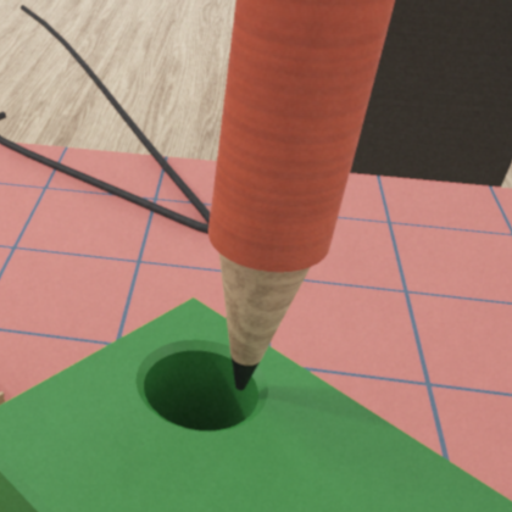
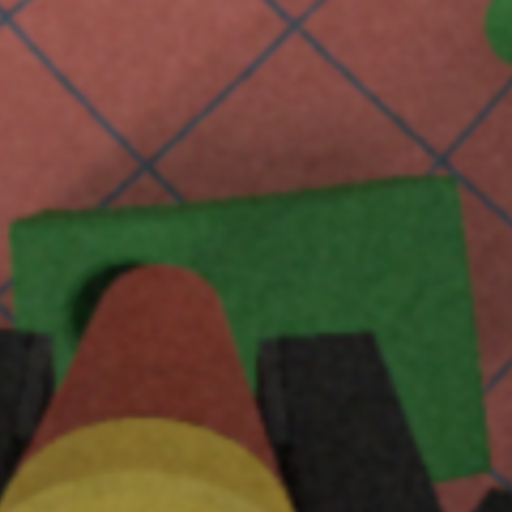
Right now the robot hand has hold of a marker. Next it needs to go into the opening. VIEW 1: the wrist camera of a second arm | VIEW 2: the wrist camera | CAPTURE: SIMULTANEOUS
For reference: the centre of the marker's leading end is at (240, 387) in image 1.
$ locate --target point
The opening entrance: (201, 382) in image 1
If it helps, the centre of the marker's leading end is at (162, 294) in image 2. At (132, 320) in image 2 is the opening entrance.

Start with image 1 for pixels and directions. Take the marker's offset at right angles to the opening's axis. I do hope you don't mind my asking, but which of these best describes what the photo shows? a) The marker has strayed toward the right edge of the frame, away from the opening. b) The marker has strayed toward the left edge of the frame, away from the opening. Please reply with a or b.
a
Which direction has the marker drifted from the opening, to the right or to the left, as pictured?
It has drifted to the right.
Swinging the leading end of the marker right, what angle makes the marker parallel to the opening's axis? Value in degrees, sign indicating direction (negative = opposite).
-0.3
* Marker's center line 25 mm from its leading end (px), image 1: (260, 280)
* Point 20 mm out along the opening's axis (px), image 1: (213, 299)
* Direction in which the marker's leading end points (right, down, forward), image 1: [-0.01, 0.74, 0.67]
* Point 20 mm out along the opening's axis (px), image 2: (128, 337)
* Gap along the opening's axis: 0.2 mm
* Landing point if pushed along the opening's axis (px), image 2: (162, 294)
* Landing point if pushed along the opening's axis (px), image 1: (240, 387)
